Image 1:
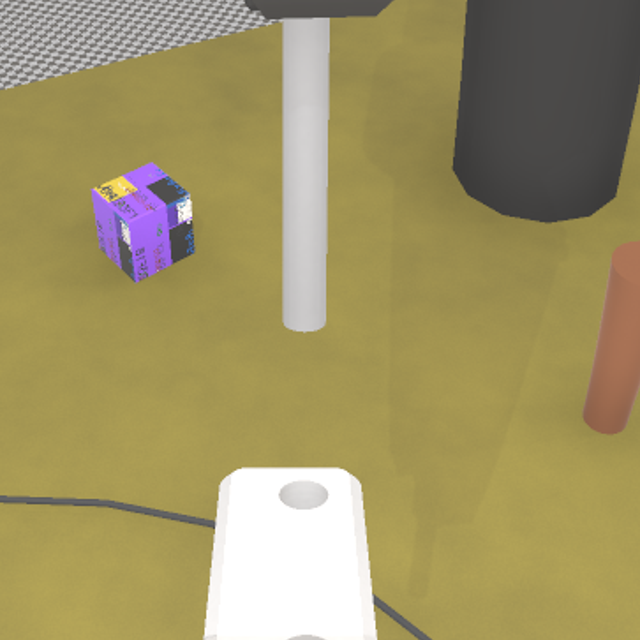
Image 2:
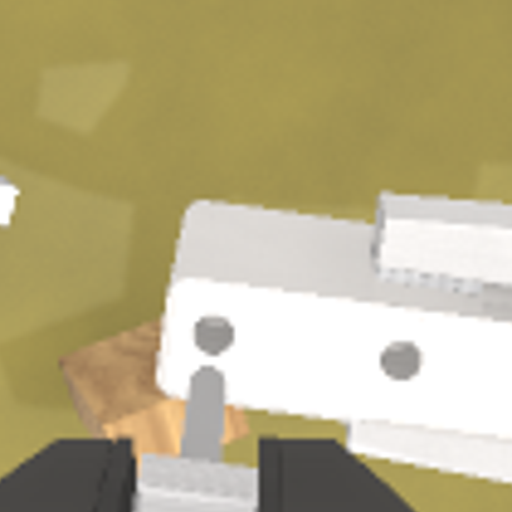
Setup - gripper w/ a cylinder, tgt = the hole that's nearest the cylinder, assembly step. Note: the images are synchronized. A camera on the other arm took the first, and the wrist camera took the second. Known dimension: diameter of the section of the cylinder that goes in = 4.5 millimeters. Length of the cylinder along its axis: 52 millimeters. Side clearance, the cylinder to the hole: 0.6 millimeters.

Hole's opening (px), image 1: (303,494)
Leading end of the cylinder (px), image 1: (304,322)
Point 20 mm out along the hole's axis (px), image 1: (304,336)
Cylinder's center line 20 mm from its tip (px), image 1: (305,140)
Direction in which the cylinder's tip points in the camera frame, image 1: [0.00, 0.93, 0.37]
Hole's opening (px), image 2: (213,334)
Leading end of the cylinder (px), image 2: (207,383)
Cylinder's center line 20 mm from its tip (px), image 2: (202,438)
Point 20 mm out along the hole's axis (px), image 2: (208,379)
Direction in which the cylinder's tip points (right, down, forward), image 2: [0.00, -0.26, 0.97]
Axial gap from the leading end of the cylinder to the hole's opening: 21.6 mm
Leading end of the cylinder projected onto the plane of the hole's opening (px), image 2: (213,334)
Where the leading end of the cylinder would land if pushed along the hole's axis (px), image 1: (303,494)
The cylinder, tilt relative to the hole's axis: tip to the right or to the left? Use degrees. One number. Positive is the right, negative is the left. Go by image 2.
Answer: 0
